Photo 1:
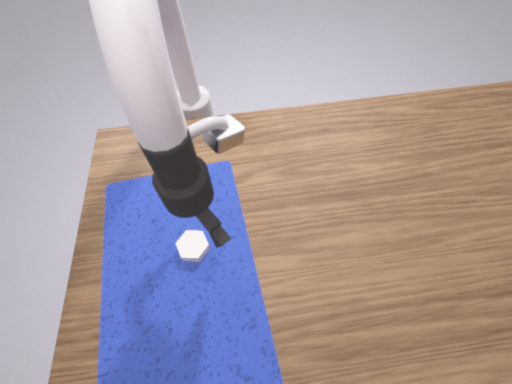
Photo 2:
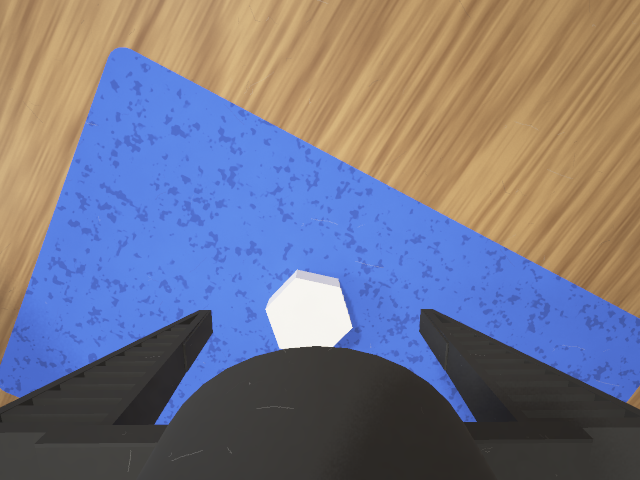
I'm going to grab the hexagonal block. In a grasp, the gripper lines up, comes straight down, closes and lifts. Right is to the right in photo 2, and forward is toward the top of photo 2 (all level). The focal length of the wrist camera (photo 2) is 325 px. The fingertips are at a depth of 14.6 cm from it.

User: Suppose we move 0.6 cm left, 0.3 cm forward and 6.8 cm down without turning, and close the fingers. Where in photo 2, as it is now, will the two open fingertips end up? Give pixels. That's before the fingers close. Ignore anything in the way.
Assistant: (234, 269) and (377, 269)

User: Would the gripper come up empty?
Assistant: Yes

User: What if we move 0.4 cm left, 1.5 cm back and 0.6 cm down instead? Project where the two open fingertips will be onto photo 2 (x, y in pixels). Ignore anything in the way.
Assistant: (210, 346) and (405, 345)

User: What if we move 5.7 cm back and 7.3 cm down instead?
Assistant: (250, 350) and (382, 349)

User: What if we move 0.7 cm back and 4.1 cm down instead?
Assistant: (235, 300) and (396, 299)

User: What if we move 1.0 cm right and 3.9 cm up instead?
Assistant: (204, 374) and (485, 372)

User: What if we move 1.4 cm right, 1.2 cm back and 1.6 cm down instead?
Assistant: (251, 329) and (435, 328)

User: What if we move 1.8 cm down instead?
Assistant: (223, 305) and (408, 304)

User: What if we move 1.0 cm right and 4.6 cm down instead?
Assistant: (254, 286) and (412, 285)

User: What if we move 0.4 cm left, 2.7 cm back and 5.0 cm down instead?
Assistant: (234, 326) and (384, 325)
